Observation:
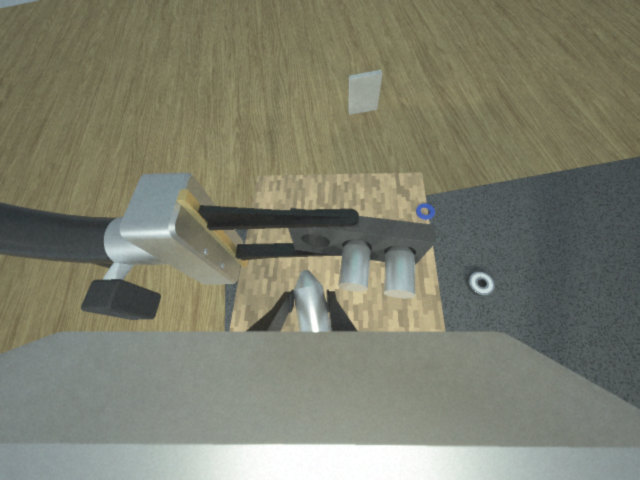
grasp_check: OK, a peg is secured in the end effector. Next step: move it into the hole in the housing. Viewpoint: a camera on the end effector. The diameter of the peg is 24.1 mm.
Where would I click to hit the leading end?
(305, 270)

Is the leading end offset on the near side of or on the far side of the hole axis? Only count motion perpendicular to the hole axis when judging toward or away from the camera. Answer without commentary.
near side

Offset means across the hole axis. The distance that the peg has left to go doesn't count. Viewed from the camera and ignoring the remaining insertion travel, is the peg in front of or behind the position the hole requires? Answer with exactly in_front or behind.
in_front

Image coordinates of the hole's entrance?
(315, 240)

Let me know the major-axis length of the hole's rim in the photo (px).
29 px

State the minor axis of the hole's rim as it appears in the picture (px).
12 px

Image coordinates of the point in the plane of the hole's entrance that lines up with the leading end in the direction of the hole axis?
(311, 236)

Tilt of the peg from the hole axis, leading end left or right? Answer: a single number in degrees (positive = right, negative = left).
-21

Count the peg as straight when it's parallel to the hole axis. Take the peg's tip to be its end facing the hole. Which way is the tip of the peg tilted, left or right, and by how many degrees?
Left, 21 degrees

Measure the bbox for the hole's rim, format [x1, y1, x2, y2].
[301, 233, 330, 247]

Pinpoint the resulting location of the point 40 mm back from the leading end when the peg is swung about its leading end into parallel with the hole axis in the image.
(294, 322)

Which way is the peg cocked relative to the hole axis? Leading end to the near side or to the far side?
near side

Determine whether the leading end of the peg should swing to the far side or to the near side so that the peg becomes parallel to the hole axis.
far side

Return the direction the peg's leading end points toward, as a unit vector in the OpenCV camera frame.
[-0.19, -0.93, 0.32]

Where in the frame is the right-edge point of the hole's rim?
(330, 243)

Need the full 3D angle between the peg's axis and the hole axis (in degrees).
22°
